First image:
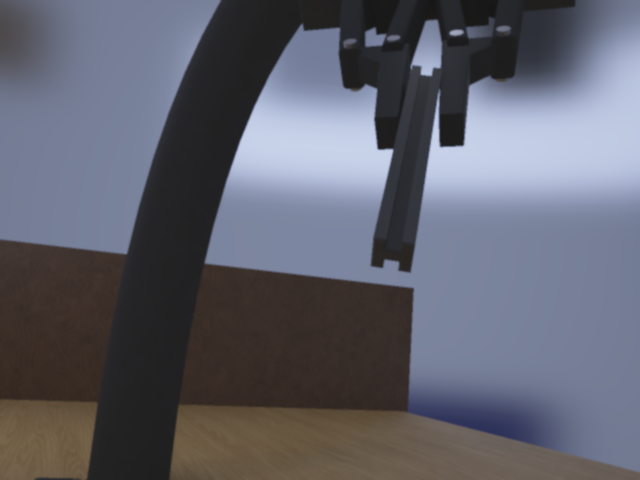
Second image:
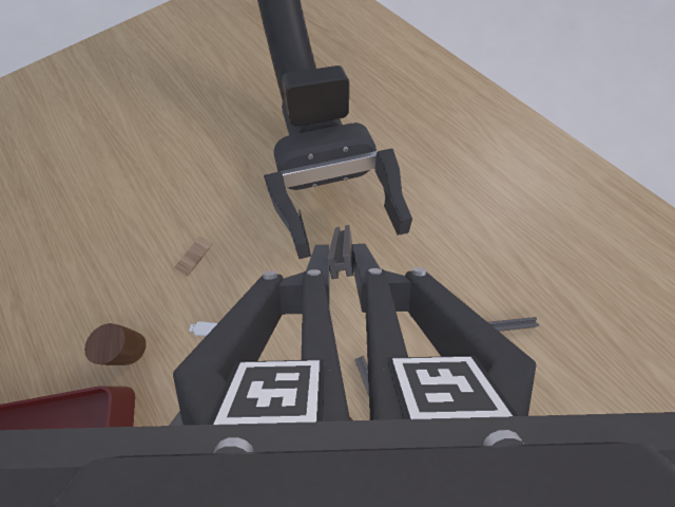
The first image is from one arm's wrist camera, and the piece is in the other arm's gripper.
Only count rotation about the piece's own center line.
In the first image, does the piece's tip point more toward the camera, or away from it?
Toward
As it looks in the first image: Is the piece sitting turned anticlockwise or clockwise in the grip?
Clockwise
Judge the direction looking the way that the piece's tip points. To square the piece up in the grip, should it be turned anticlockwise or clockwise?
Clockwise
